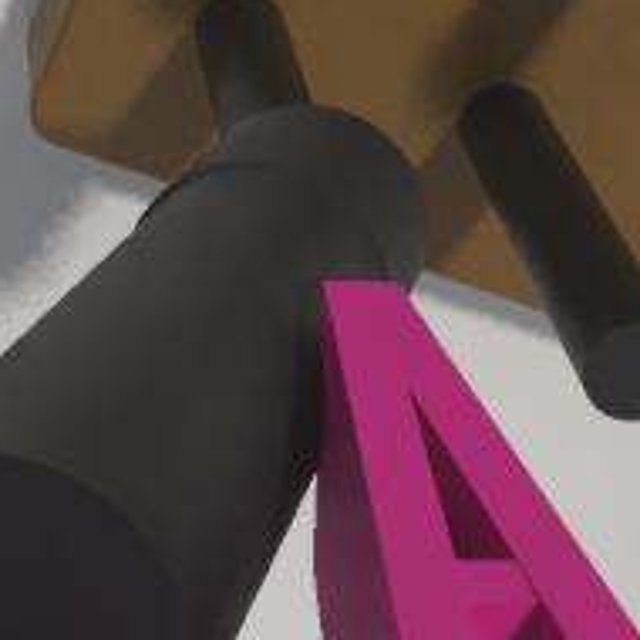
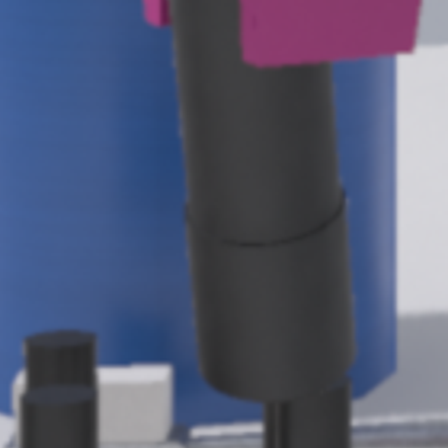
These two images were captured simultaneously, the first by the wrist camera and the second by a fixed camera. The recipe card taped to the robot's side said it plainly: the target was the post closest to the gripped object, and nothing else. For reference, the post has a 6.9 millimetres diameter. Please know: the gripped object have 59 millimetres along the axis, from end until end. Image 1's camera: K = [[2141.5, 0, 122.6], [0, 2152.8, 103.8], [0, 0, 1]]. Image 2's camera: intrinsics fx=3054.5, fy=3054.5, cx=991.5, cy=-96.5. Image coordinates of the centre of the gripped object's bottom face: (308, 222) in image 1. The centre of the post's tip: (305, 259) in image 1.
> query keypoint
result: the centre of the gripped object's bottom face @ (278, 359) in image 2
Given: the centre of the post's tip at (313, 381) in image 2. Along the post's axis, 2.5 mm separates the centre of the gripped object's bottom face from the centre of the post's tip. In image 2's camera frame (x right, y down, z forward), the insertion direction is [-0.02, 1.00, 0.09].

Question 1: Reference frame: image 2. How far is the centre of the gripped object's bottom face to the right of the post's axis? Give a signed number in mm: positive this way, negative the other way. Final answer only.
-3.1

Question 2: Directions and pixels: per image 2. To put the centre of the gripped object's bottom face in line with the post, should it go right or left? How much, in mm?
Right, 3.1 mm

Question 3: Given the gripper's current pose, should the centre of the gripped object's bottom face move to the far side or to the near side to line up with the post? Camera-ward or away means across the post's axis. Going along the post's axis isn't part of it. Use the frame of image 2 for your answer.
Far side

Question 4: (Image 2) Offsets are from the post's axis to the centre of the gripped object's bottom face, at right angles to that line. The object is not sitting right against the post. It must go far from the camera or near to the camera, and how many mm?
Far from the camera, by 1.8 mm.

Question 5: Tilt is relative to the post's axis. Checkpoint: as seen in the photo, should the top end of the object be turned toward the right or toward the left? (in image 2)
right

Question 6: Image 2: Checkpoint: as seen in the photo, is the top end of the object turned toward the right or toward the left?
left
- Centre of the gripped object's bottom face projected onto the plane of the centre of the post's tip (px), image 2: (278, 387)
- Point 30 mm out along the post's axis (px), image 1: (390, 551)

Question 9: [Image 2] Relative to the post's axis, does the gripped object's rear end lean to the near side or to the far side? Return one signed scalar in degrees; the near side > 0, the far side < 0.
+21

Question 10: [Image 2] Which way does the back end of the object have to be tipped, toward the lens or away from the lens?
Away from the lens
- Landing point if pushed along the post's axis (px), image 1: (302, 204)
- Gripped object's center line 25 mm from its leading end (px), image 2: (258, 119)
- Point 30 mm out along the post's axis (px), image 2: (312, 54)
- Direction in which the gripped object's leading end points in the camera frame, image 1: [0.25, -0.17, 0.95]
